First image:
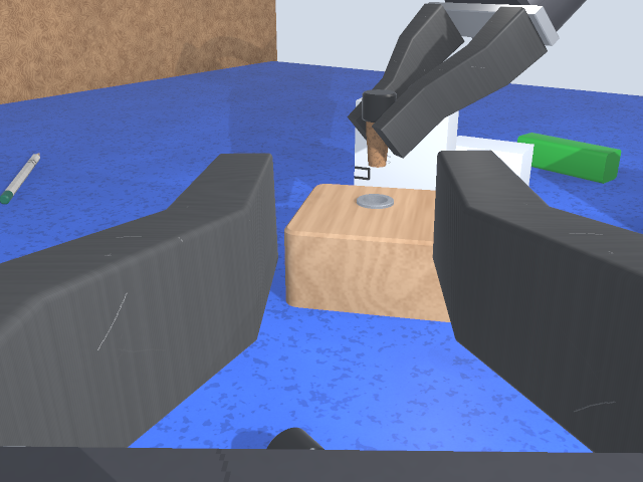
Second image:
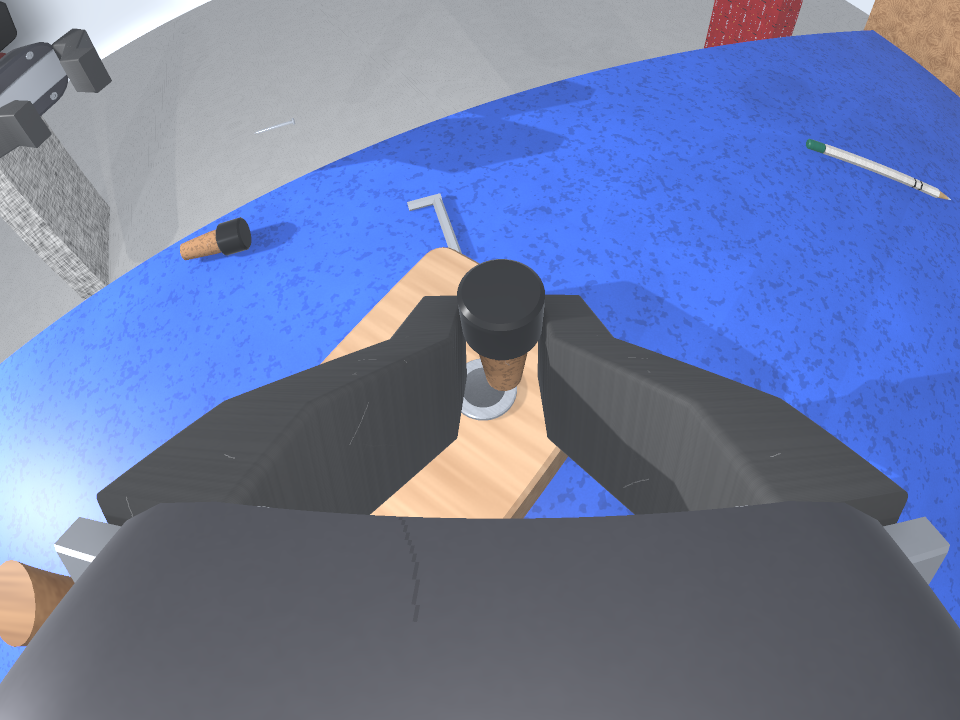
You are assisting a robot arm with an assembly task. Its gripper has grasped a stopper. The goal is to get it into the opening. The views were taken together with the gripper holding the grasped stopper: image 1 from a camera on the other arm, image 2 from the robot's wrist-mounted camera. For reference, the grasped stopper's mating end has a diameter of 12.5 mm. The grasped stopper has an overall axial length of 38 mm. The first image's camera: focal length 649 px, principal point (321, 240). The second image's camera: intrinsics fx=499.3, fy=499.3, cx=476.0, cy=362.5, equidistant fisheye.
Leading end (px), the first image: (377, 164)
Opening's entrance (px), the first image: (375, 199)
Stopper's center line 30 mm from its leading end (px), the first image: (378, 108)
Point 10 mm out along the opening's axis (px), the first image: (375, 181)
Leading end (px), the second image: (504, 374)
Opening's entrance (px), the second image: (483, 387)
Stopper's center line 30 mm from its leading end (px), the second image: (501, 312)
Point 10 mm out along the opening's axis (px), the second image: (481, 372)
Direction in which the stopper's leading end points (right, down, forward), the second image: [0.06, 0.45, 0.89]
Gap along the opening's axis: 16.7 mm
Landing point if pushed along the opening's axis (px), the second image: (504, 399)
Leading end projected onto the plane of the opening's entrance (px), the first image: (376, 195)
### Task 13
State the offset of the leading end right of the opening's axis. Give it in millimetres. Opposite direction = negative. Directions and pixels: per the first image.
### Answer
0.4
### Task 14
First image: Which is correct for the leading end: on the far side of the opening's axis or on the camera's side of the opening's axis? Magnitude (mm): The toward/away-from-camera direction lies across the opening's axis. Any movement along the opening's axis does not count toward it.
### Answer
Far side, 7.4 mm
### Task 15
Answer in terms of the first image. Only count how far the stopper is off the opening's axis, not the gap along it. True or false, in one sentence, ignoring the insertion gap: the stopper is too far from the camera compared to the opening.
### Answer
True, it is too far from the camera.
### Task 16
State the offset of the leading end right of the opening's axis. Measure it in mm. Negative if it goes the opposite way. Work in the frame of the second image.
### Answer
6.0
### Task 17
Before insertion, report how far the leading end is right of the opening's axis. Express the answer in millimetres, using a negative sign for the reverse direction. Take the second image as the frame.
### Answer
6.0
